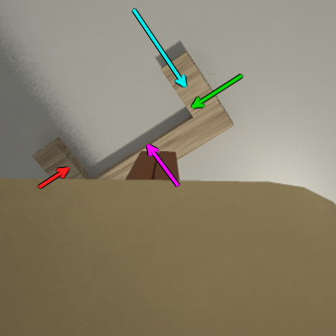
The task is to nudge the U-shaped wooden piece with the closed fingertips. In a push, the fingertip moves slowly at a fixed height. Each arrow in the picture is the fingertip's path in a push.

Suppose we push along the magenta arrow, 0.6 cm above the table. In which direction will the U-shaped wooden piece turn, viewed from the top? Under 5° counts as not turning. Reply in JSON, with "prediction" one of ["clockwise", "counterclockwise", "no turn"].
{"prediction": "counterclockwise"}
